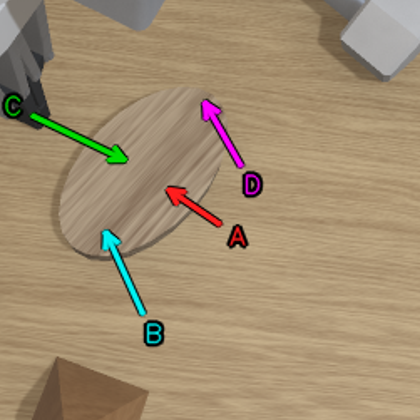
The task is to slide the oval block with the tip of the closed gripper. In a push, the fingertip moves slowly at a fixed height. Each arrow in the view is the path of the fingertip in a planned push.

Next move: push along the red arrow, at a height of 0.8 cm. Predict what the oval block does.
It slides along with almost no turn.
